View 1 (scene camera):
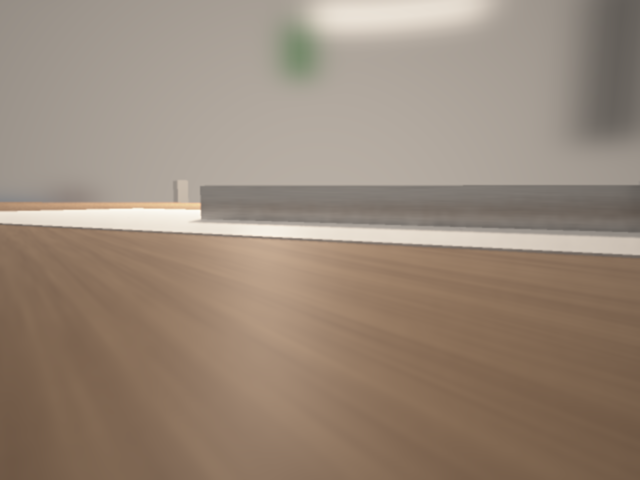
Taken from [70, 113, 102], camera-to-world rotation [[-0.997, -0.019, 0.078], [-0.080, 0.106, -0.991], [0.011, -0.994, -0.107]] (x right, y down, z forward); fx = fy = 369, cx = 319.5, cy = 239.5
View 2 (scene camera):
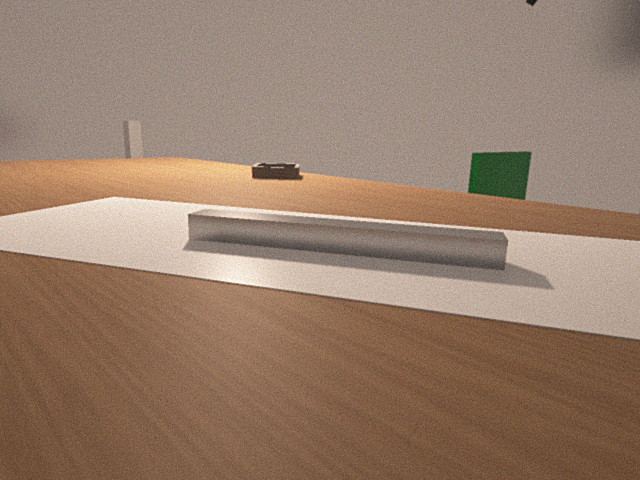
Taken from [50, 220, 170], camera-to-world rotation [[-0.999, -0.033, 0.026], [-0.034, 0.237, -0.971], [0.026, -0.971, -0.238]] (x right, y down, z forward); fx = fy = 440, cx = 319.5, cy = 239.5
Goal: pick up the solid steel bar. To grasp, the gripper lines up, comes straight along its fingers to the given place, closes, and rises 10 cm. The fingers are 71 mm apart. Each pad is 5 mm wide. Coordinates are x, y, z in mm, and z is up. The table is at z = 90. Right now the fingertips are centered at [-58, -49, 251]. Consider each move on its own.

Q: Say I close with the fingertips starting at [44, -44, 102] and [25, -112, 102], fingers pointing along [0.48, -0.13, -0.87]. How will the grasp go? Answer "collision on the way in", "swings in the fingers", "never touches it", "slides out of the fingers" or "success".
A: success

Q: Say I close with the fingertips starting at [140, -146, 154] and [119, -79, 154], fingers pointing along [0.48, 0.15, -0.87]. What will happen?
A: The fingers miss it, and close on air.

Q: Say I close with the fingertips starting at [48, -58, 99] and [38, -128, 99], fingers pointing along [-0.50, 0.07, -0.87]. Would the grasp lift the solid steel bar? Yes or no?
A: Yes

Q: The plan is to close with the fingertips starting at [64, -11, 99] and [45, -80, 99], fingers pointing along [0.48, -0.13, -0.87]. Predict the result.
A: A finger hits the solid steel bar on the way in.

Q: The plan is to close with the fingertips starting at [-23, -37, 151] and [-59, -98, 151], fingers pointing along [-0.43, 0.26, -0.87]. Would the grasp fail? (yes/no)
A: yes
